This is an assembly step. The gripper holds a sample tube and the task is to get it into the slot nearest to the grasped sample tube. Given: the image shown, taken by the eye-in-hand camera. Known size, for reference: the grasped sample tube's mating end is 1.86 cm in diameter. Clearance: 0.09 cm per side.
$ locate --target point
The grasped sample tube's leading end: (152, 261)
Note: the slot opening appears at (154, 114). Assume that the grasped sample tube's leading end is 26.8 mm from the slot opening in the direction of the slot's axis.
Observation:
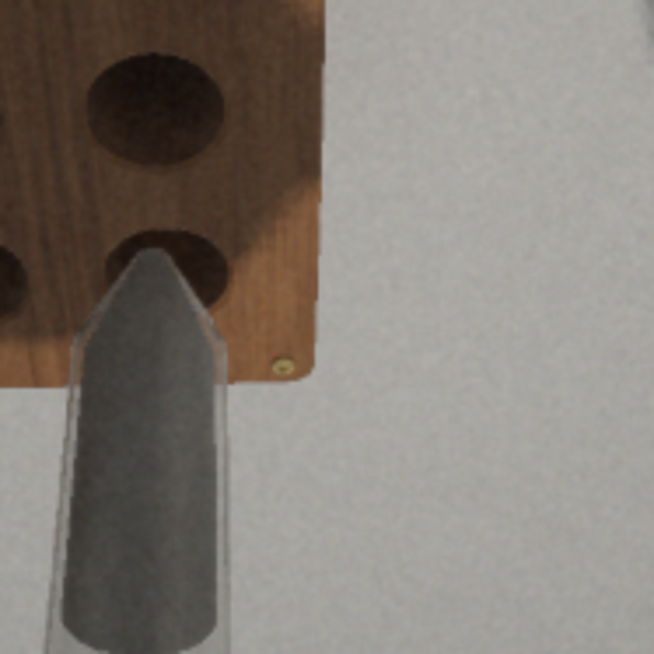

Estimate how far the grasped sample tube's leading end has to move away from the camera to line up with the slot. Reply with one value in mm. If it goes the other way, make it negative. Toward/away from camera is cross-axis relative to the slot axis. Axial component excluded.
-3.9

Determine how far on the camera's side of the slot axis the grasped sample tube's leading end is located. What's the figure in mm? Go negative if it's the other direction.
-3.9

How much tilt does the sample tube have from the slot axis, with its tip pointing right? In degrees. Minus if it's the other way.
0
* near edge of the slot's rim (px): (156, 56)
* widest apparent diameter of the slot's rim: 140 px
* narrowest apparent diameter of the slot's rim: 112 px
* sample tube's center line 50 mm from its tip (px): (140, 588)
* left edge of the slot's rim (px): (84, 112)
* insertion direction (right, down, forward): [0.05, -0.59, 0.80]
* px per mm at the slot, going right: 6.9
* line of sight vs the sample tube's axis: 43°
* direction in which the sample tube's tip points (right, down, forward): [0.05, -0.59, 0.80]
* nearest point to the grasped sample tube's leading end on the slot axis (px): (150, 238)
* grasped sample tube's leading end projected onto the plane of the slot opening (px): (156, 136)
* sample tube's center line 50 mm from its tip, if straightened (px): (140, 588)
